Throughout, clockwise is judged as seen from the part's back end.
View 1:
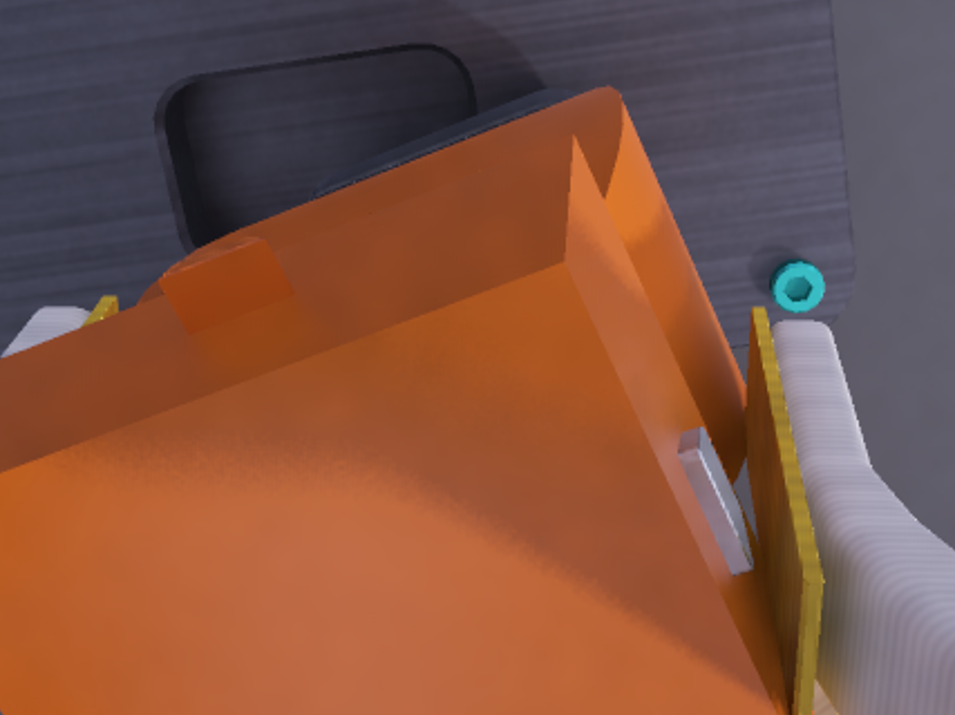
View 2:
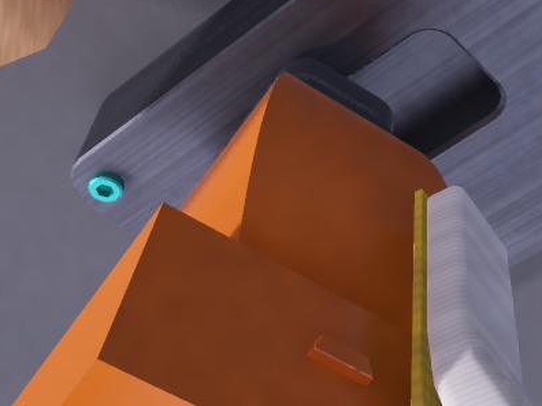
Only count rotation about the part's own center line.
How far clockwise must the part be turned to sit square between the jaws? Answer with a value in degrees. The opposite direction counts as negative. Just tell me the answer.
+23
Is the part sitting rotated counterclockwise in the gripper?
Yes
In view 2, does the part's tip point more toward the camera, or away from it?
Away
